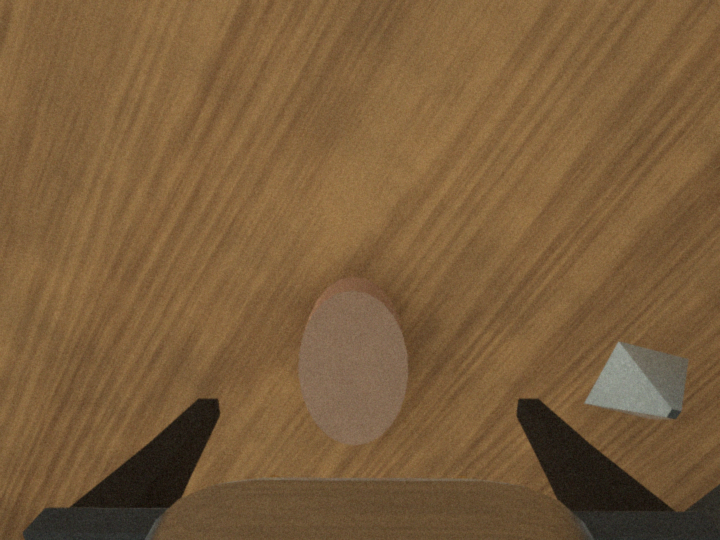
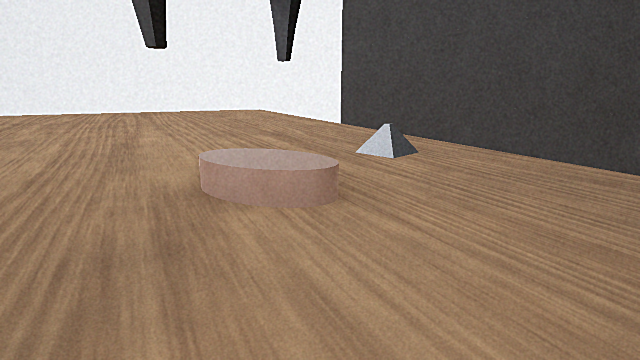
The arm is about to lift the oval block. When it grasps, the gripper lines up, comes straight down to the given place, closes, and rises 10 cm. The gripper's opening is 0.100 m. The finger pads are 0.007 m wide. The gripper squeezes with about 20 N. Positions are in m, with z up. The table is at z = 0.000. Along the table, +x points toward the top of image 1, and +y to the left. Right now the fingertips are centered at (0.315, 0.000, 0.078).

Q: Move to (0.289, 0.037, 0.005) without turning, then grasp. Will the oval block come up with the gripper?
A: No

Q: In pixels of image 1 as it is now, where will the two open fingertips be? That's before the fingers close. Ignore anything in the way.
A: (211, 355) and (390, 355)

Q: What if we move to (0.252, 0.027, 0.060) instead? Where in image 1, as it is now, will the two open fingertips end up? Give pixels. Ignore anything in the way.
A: (192, 497) and (418, 498)

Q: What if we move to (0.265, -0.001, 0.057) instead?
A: (255, 469) and (485, 470)
